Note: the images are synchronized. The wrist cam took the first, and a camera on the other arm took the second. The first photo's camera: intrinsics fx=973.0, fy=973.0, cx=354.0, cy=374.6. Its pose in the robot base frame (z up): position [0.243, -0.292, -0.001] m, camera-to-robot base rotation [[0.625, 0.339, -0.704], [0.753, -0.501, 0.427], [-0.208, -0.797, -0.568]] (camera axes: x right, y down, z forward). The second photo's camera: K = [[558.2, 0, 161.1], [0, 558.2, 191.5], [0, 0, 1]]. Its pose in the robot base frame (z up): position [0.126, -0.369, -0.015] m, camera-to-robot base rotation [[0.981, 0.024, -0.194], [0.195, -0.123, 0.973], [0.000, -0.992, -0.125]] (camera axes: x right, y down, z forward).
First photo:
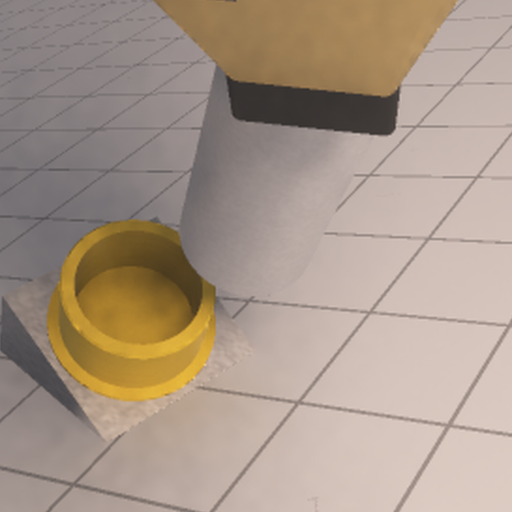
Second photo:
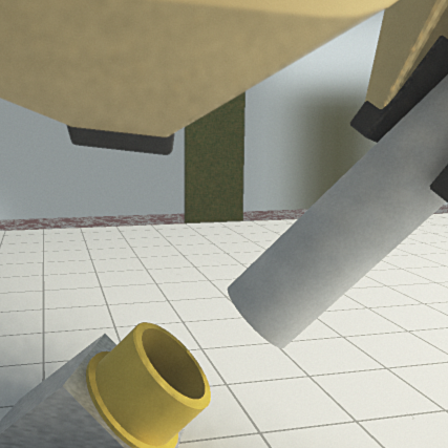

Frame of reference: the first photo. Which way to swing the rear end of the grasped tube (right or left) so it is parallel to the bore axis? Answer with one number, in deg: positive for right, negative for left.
0.0
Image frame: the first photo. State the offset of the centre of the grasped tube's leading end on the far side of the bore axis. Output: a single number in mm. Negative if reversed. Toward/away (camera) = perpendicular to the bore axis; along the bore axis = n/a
3.6
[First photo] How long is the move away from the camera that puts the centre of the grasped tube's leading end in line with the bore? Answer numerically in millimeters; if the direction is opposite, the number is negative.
-3.6
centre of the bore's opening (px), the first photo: (139, 286)
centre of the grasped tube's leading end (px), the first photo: (247, 235)
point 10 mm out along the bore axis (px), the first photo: (144, 258)
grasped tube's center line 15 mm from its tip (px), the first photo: (266, 182)
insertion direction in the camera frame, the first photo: [-0.27, 0.35, 0.90]
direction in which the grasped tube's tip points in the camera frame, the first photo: [-0.27, 0.35, 0.90]
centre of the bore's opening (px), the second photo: (173, 362)
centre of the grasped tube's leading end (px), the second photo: (256, 316)
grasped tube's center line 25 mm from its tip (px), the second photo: (329, 248)
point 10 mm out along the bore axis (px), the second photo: (202, 335)
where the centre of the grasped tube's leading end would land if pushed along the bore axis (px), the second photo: (203, 365)
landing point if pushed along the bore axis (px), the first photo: (226, 290)
